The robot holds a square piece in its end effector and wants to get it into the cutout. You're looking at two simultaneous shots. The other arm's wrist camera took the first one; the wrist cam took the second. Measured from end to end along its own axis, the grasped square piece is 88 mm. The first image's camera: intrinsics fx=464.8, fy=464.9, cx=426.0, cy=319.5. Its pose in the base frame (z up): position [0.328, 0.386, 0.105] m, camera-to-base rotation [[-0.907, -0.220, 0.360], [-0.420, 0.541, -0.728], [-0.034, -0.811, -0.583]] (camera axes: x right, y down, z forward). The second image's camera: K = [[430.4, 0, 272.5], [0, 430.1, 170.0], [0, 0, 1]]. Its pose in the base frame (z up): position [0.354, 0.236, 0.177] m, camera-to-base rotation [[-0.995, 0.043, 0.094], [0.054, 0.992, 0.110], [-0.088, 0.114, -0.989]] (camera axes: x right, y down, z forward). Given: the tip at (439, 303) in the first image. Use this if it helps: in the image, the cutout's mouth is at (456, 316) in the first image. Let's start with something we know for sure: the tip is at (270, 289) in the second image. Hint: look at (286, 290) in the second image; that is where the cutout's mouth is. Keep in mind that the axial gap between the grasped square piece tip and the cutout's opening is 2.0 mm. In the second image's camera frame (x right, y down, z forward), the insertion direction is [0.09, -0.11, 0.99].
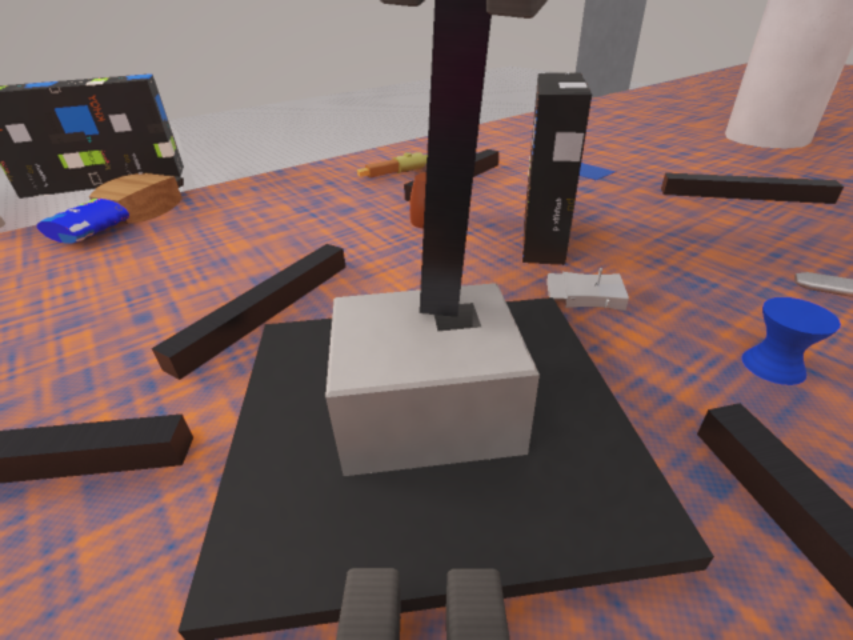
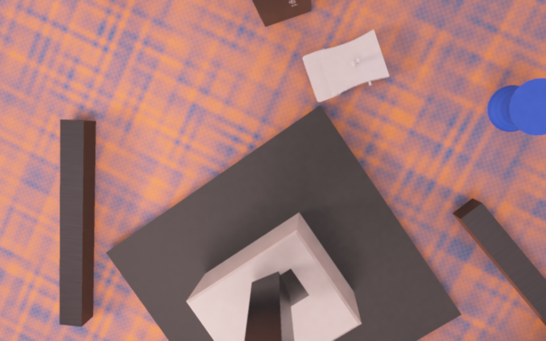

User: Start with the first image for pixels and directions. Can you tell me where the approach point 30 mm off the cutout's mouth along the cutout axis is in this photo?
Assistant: (456, 207)

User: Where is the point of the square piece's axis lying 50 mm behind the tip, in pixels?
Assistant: (456, 101)

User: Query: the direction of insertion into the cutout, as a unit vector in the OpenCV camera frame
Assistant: [0.03, 0.81, 0.58]

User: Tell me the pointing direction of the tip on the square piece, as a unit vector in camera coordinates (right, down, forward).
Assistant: [-0.05, 0.79, 0.61]

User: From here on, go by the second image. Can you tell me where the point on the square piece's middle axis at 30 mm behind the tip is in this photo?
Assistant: (270, 331)

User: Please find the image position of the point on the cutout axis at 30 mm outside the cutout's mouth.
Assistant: (280, 332)

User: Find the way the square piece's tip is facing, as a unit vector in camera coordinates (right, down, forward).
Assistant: [0.00, -0.11, 0.99]

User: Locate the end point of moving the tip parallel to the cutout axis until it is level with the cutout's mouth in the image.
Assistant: (271, 287)

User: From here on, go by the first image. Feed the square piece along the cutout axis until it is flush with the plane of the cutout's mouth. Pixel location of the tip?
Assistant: (439, 310)

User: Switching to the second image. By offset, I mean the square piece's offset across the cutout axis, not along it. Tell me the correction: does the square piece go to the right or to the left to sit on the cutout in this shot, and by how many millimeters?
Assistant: To the right, 5.3 millimeters

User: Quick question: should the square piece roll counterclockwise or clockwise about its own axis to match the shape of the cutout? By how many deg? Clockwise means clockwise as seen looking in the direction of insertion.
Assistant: counterclockwise, 12°

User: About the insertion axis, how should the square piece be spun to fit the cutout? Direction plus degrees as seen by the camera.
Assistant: CCW 12°

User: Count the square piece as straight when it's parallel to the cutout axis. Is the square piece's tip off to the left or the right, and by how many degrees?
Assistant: The left, 5°

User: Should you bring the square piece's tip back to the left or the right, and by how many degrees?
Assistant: The right, 5°

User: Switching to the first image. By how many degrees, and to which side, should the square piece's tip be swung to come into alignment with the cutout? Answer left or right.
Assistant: 5 degrees, right
